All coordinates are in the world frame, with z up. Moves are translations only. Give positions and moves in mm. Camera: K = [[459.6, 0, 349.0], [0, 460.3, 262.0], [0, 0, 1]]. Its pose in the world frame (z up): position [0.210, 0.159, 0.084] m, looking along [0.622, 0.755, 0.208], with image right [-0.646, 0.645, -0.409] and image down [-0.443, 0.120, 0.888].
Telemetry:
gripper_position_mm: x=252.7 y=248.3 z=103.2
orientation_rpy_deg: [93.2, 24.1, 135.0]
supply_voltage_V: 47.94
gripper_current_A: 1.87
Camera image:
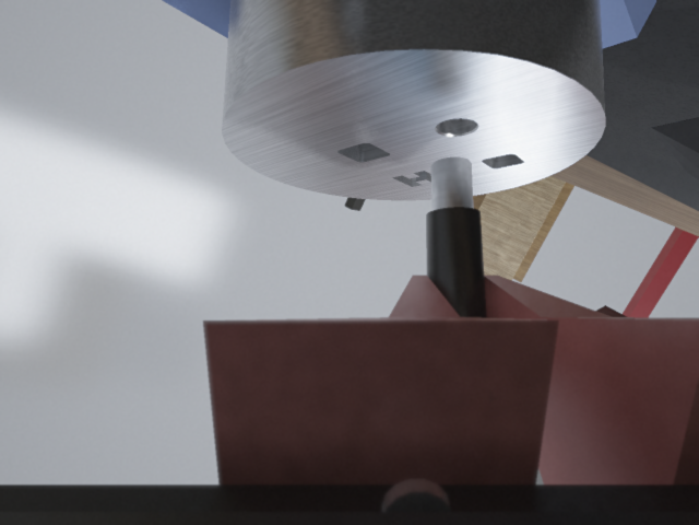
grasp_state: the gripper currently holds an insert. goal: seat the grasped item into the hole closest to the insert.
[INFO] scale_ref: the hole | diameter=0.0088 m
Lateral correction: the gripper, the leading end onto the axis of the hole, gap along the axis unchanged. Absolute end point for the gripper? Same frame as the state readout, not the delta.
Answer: x=252.6 y=250.7 z=103.1
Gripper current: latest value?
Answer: 1.87 A
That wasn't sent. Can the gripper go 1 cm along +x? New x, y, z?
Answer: x=262.7 y=248.3 z=103.2
